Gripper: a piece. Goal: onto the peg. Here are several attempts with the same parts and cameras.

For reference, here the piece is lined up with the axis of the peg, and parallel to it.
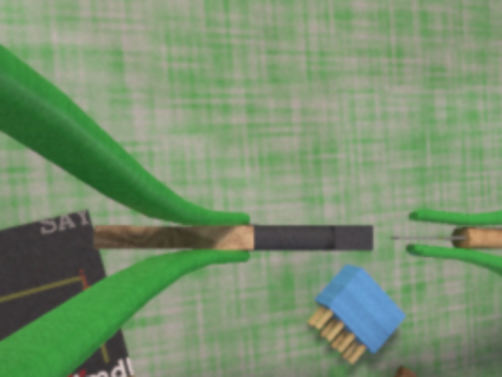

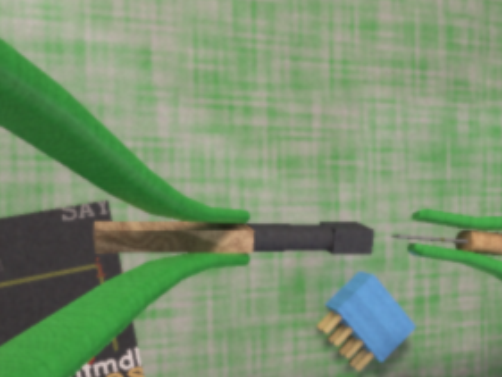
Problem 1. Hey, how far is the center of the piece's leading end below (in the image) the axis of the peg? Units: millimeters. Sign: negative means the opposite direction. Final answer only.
1

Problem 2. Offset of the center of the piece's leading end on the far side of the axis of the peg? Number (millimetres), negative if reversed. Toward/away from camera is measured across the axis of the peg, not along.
-1

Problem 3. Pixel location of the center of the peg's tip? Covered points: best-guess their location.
(395, 236)

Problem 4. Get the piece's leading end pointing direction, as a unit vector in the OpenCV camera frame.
[0.91, 0.02, 0.42]

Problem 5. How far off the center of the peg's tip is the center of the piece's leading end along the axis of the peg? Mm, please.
10 mm

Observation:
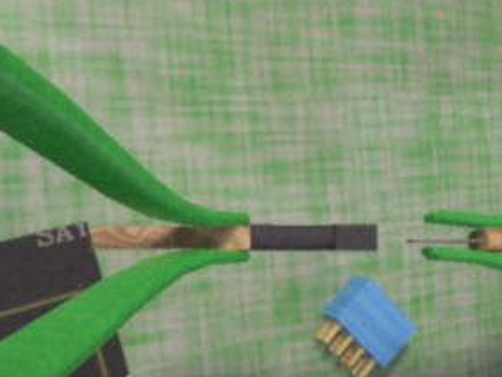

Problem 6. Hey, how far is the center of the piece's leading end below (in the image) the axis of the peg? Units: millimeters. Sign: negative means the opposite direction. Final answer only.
-1

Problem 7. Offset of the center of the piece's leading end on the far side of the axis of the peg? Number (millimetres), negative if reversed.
4

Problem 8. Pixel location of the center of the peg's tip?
(410, 241)

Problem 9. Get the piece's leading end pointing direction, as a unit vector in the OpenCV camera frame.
[0.96, 0.01, 0.29]

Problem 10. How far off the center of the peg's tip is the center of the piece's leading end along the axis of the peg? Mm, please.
11 mm

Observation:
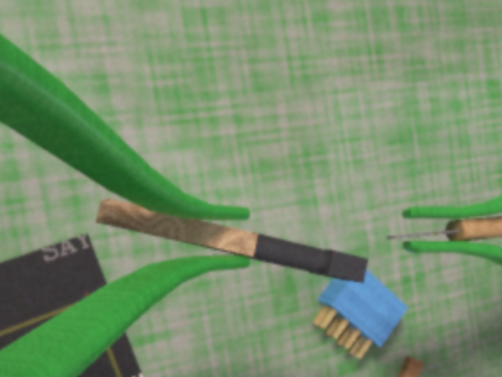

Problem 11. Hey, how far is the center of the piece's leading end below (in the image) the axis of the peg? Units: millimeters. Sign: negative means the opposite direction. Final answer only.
9

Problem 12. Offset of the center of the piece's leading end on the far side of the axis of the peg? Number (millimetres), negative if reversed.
0

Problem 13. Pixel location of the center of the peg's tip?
(390, 237)

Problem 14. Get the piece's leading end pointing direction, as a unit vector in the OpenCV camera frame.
[0.84, 0.23, 0.49]

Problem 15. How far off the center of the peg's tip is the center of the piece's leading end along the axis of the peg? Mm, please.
13 mm

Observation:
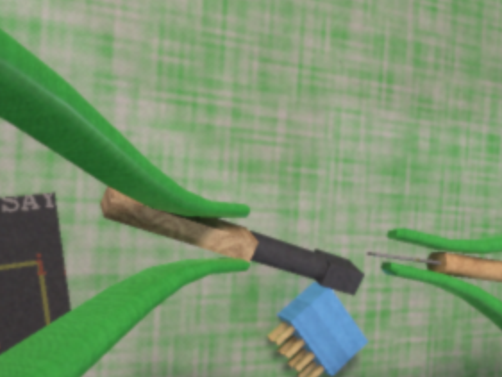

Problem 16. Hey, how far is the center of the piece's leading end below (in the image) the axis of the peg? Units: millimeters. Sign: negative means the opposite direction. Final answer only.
8

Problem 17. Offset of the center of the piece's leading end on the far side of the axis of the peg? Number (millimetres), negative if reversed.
5

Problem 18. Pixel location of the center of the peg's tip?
(371, 253)

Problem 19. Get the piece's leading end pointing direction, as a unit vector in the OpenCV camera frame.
[0.80, 0.30, 0.52]

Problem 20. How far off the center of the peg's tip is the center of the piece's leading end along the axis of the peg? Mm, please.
3 mm

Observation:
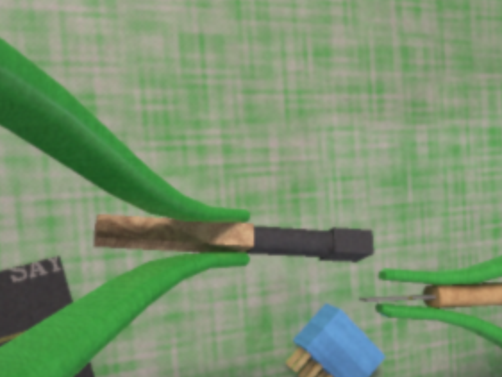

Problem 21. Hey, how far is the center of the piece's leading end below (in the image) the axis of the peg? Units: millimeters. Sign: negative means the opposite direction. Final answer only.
-16

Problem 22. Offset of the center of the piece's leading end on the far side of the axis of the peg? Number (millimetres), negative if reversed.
-3

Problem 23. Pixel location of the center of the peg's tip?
(362, 299)

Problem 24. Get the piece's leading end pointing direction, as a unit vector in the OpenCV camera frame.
[0.91, 0.07, 0.42]

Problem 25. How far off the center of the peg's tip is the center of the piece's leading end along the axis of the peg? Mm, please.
0 mm

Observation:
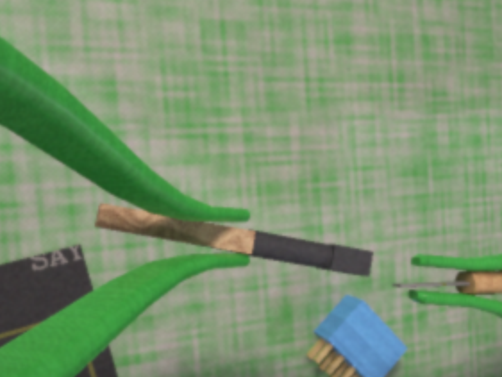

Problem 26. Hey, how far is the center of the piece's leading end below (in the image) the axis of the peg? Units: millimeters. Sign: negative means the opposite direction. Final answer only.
-7

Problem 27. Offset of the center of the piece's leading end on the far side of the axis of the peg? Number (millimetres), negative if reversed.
5

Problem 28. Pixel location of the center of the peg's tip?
(396, 285)

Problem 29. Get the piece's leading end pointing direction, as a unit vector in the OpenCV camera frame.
[0.89, 0.19, 0.41]

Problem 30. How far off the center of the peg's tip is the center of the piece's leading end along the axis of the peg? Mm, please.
8 mm

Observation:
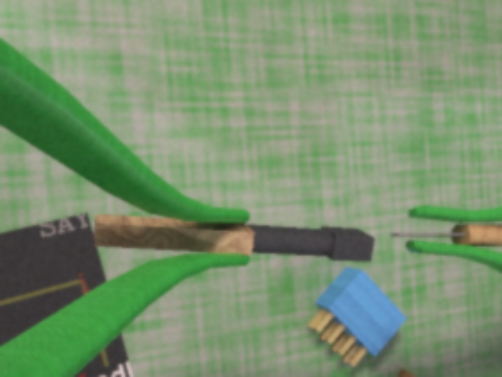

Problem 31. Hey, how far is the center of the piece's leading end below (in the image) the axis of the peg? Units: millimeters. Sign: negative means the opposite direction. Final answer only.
3

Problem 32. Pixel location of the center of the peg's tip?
(394, 234)

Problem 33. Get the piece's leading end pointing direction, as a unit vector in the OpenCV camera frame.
[0.91, 0.07, 0.41]

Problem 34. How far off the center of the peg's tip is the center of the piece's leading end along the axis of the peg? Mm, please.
10 mm
